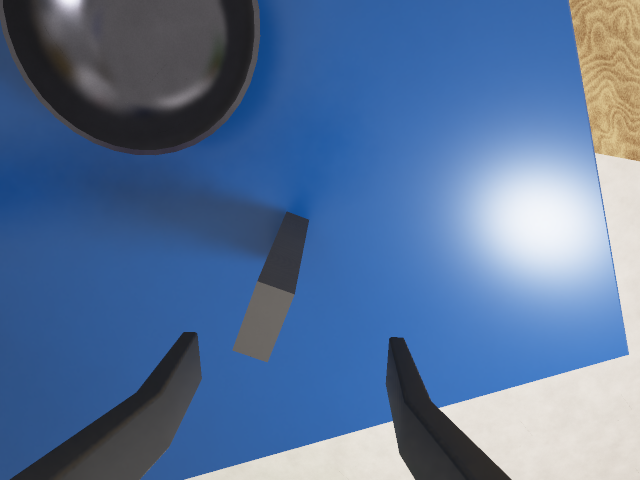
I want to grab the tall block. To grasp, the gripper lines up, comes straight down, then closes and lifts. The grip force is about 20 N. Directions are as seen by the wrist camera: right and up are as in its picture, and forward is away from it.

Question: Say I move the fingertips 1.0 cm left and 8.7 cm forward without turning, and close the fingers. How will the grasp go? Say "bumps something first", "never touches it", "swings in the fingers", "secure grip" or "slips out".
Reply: secure grip

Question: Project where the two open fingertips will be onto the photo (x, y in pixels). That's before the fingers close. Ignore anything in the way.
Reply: (230, 308) and (338, 310)
